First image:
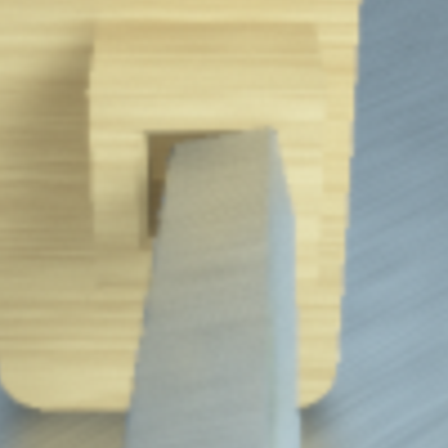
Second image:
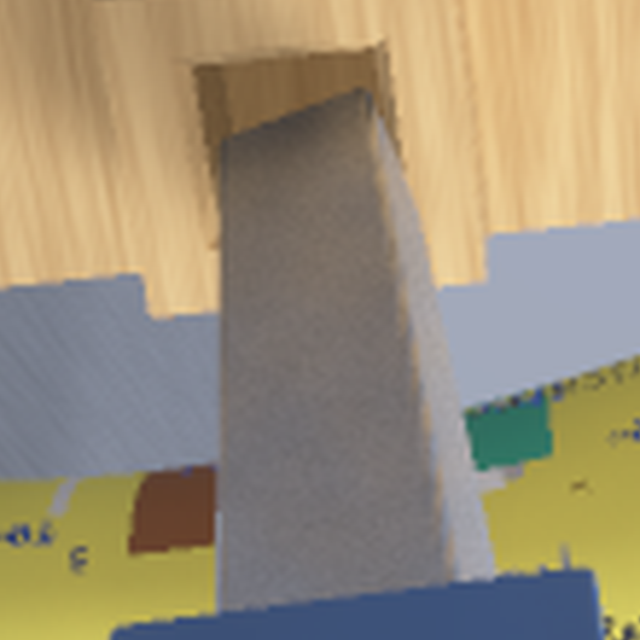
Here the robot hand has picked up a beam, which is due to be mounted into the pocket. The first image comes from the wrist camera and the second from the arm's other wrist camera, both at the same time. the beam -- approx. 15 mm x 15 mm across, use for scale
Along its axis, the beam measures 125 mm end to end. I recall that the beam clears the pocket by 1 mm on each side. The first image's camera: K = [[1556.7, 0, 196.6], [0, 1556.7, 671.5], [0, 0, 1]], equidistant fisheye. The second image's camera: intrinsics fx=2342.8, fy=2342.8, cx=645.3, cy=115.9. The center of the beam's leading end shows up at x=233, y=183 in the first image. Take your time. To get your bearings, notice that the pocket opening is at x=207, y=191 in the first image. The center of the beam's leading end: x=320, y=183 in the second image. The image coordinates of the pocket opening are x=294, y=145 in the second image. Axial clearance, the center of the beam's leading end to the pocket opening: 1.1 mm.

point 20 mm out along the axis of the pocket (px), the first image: x=207, y=264
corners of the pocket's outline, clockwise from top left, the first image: x=146, y=139, x=268, y=139, x=265, y=242, x=148, y=242
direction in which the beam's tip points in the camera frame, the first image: [0.04, -0.65, 0.76]
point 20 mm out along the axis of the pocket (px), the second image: x=278, y=235
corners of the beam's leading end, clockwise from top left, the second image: x=215, y=141, x=367, y=84, x=423, y=223, x=275, y=279
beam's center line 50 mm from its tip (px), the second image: x=346, y=416
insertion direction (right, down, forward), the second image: [-0.07, -0.37, 0.93]
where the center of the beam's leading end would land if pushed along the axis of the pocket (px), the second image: x=321, y=178
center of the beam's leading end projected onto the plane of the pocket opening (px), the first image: x=232, y=179
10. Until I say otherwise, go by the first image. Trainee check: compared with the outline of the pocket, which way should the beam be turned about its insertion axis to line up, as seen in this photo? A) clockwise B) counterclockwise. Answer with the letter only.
A
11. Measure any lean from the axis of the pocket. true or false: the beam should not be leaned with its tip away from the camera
true
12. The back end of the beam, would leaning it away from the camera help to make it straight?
Yes
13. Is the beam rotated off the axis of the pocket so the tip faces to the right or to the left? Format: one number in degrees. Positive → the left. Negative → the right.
-2
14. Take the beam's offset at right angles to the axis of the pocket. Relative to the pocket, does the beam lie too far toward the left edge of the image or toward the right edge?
It lies too far toward the right edge.
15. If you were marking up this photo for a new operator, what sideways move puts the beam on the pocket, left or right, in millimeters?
Left, 4 mm
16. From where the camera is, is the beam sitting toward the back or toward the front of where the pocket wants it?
front
